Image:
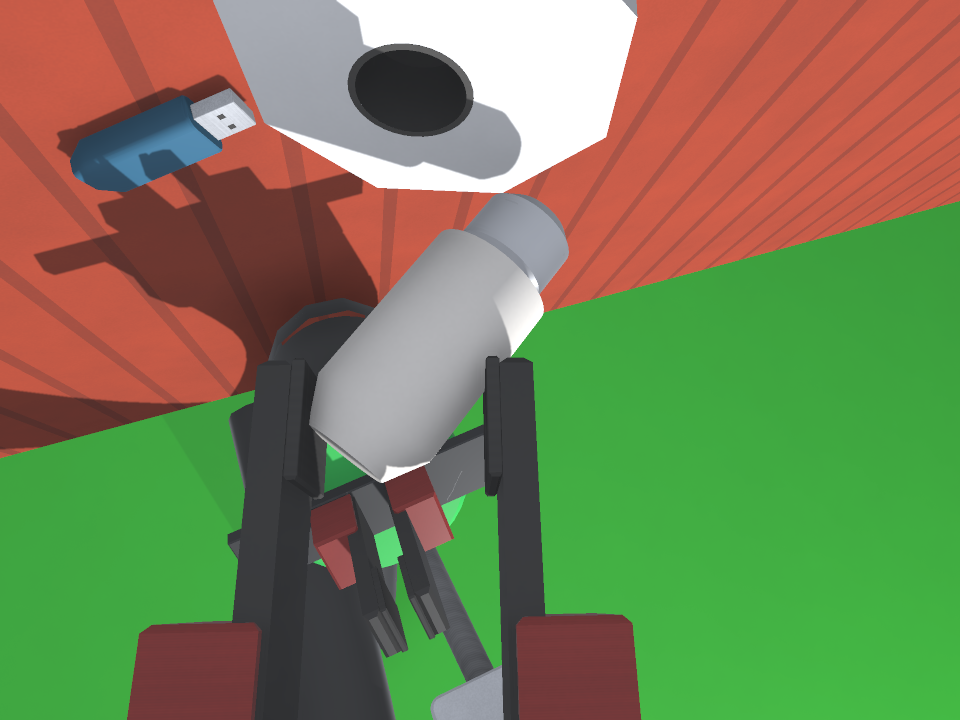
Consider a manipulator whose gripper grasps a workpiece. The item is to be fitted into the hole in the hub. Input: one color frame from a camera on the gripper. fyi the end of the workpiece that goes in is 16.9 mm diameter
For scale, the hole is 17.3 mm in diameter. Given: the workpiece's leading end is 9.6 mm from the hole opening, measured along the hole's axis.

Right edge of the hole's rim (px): (466, 97)
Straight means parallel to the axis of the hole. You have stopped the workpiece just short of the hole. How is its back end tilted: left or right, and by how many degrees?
Left, 33°
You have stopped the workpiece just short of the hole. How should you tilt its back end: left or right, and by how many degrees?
Right, 33°
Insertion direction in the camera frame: [0.05, -0.93, 0.37]
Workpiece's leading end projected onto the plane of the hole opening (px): (537, 175)
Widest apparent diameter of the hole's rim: 112 px
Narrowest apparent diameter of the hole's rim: 80 px
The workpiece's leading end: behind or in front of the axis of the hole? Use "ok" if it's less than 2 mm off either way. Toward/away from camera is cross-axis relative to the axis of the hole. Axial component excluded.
Behind
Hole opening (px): (411, 93)
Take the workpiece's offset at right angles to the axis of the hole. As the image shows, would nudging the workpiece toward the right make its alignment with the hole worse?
Yes
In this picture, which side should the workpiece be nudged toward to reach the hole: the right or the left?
It should be nudged toward the left.
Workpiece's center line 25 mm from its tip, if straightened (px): (533, 351)
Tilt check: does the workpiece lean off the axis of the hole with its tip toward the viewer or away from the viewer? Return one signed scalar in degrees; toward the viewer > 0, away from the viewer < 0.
+3
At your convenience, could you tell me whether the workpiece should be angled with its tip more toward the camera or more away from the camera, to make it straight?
Away
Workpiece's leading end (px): (536, 220)
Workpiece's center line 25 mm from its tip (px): (450, 325)
